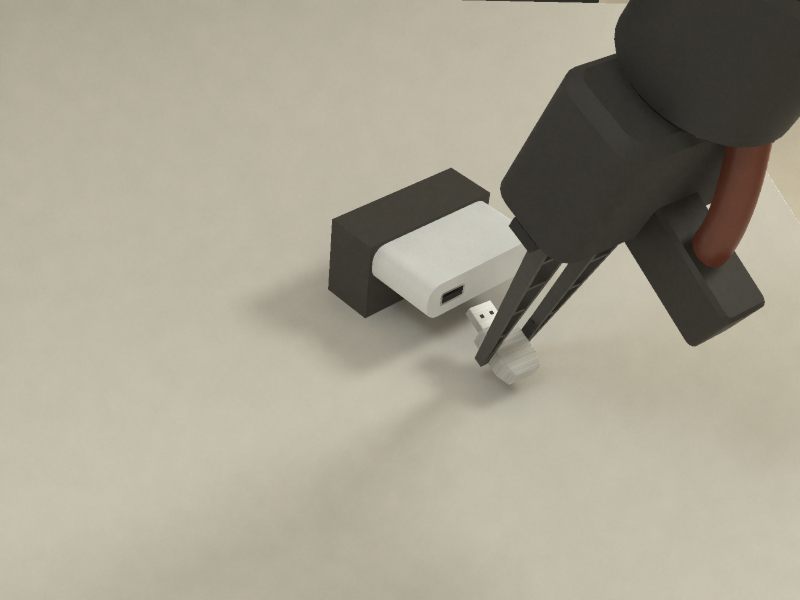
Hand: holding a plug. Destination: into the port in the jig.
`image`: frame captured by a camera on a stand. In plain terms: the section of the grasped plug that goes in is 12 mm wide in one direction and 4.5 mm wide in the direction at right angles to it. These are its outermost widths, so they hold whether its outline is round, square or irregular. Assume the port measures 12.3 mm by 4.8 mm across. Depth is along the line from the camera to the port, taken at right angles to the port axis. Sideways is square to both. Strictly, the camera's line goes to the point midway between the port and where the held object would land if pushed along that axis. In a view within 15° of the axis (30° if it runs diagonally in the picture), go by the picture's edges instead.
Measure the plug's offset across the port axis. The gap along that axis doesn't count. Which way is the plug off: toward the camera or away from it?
Away from the camera, 9.1 mm.
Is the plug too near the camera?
No
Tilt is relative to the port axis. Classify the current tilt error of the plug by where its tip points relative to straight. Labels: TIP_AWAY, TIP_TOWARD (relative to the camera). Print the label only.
TIP_TOWARD
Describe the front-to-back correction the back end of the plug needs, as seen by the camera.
Leaning toward the camera
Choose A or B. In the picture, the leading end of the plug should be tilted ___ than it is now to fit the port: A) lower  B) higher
A
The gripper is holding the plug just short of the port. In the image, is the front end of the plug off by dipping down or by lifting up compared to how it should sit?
up
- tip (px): (477, 306)
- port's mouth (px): (452, 294)
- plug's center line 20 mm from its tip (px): (502, 344)
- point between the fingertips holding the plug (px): (500, 351)
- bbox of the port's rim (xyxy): [441, 284, 463, 304]
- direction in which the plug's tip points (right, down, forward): [-0.51, -0.79, 0.34]
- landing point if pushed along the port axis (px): (464, 297)
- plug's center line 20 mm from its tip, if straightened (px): (511, 330)
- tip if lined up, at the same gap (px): (466, 304)
